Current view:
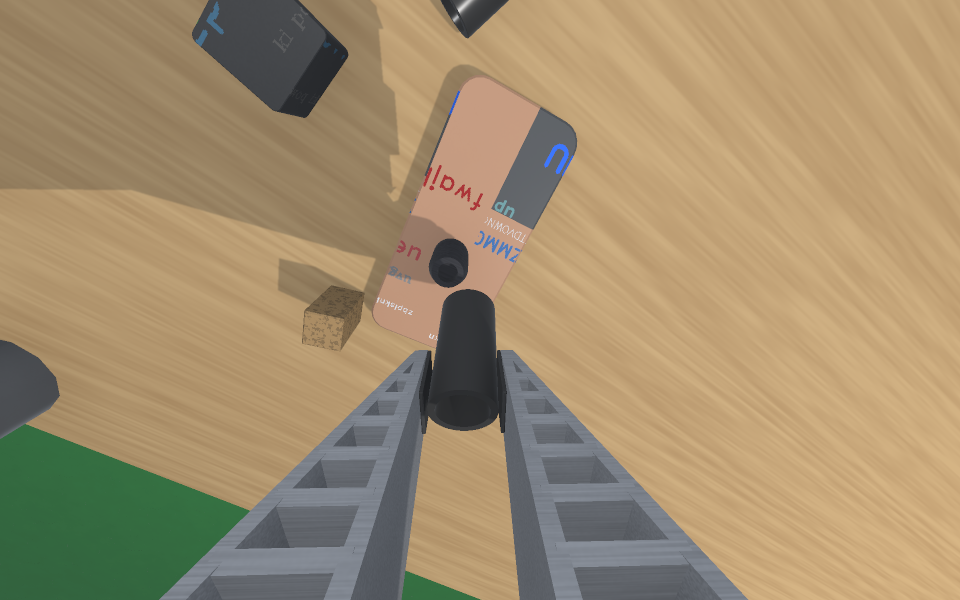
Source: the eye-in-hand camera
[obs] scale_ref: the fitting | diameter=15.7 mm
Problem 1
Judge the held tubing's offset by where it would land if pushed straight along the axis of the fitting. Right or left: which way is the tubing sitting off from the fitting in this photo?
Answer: right
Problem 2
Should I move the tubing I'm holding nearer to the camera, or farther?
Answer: I should move it nearer.
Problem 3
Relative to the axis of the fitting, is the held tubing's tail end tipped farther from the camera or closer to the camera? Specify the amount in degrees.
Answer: 16° farther
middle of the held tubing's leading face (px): (468, 309)
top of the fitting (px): (447, 272)
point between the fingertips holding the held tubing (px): (464, 368)
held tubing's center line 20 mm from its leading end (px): (466, 347)
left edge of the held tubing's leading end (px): (442, 307)
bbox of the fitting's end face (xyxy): [431, 257, 463, 287]
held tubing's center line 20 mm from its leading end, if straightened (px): (468, 334)
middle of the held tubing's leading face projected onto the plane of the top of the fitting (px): (468, 306)
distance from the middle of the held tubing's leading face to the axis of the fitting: 16.3 mm
